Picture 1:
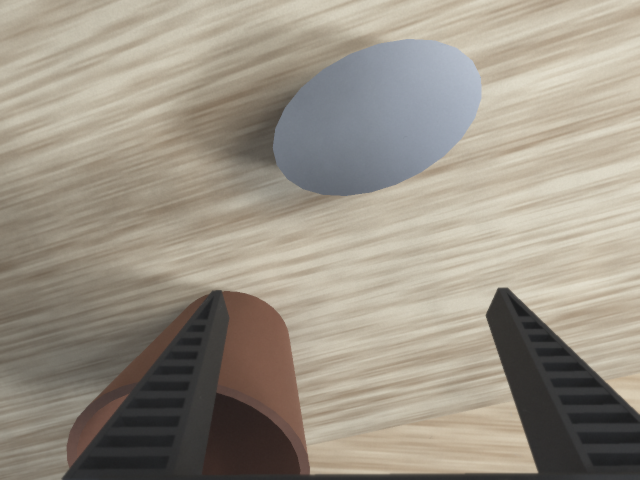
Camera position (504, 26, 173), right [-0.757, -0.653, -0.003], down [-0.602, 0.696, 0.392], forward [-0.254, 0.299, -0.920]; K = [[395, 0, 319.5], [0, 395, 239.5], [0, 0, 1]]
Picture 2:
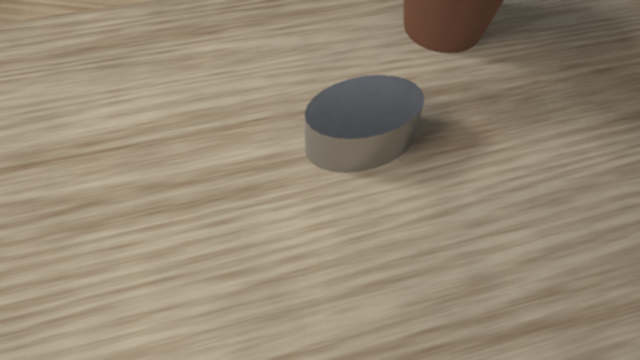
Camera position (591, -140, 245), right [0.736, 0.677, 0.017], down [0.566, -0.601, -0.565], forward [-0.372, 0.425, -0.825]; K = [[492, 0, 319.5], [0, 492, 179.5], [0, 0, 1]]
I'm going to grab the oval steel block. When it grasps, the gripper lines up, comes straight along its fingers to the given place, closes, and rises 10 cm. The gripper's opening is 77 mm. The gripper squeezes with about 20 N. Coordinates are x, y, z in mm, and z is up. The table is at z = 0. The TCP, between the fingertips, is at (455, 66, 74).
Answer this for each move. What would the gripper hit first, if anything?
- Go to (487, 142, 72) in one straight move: The cup
